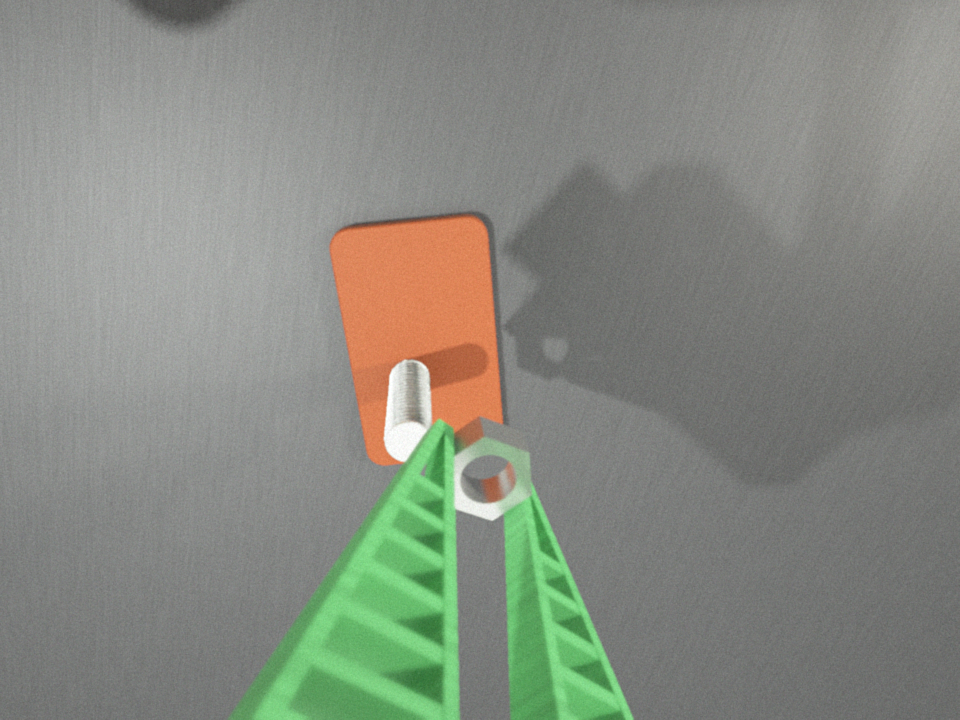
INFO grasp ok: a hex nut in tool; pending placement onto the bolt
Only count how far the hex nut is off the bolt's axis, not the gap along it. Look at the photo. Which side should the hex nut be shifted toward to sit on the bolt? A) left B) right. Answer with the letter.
A
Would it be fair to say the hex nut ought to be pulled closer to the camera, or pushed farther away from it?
pulled
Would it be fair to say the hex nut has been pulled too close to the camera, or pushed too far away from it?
pushed
